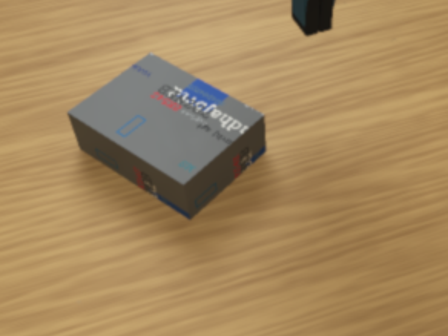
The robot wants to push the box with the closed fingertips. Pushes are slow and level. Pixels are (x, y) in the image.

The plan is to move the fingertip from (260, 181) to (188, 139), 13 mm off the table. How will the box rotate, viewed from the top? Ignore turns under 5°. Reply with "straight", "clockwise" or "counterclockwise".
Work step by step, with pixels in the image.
In the image, it goes mostly left.
The center of mass is at (169, 132). Projected to the push's height, it's at (168, 127).
The push's line passes through the center of mass.
Pushing left, through the center of mass, slides it with almost no turn.
Answer: straight
